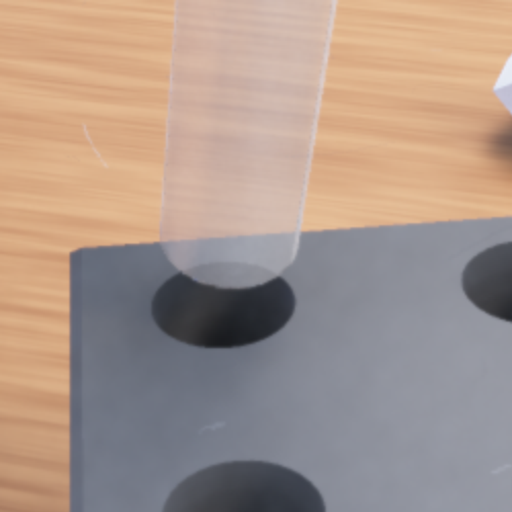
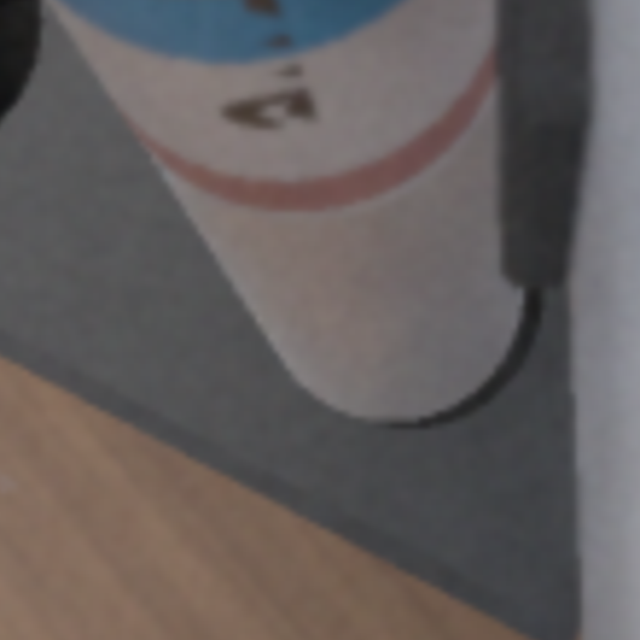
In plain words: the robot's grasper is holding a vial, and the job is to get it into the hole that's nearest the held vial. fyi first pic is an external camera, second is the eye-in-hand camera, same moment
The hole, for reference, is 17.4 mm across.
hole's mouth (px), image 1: x=223, y=304
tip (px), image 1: x=227, y=245
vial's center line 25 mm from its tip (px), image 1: x=249, y=57
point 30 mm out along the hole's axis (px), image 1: x=210, y=66
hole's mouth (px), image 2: x=411, y=286
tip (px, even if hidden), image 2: x=394, y=284
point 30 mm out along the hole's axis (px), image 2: x=406, y=282
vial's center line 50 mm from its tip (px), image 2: x=318, y=45
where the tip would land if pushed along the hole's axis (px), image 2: x=396, y=285
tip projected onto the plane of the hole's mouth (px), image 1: x=230, y=301

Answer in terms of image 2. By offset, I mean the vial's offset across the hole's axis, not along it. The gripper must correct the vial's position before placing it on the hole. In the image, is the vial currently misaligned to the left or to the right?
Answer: To the left

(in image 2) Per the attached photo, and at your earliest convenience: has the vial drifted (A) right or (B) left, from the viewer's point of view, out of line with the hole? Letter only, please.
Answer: B

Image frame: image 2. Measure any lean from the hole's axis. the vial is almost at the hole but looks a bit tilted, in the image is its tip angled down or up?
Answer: its tip is angled down.

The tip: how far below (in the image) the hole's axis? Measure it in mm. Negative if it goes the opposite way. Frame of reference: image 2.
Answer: 0

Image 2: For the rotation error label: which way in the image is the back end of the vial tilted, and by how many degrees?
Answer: Left, 3°

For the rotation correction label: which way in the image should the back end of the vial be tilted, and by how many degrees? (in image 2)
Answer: Right, 3°
